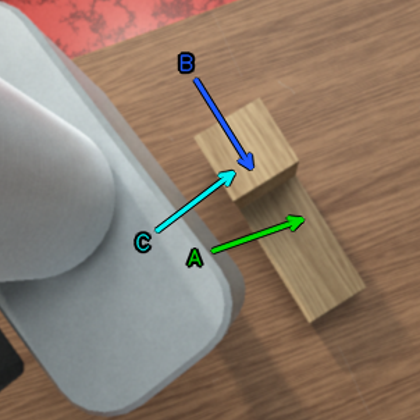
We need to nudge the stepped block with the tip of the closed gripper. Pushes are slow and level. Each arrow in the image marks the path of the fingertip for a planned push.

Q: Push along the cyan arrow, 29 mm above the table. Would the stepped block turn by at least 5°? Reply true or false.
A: true
